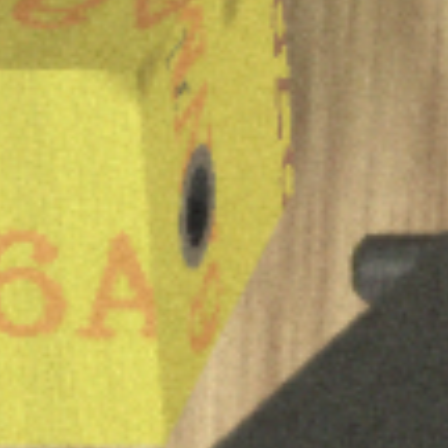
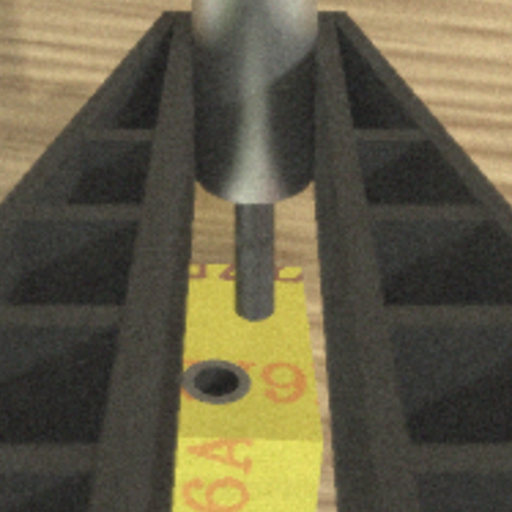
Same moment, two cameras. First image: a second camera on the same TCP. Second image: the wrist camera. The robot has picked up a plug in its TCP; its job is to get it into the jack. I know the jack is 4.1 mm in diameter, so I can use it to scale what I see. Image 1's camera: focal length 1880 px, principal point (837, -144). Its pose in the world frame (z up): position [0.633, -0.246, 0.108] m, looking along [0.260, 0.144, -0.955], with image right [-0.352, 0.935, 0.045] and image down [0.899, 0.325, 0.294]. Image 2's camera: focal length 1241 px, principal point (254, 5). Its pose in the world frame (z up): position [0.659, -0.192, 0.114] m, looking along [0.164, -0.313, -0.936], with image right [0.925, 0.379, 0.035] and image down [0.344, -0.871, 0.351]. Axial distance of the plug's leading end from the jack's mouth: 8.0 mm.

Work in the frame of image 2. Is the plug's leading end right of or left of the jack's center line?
right
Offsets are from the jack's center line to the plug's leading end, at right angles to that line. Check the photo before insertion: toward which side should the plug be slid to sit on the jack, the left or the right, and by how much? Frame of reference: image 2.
The left, 2.9 mm
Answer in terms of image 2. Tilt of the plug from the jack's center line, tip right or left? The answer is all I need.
right
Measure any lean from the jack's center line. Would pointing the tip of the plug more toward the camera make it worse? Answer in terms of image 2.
No
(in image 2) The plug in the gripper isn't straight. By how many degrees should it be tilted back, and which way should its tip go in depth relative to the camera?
3°, tip toward the camera
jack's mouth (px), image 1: (197, 206)
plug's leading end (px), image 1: (356, 268)
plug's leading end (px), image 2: (254, 313)
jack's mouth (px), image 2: (216, 381)
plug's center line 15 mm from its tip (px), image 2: (254, 161)
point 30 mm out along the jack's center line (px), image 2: (237, 72)
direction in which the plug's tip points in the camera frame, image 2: [0.00, 0.92, 0.39]
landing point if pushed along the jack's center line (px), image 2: (248, 390)
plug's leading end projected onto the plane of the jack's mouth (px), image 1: (194, 266)
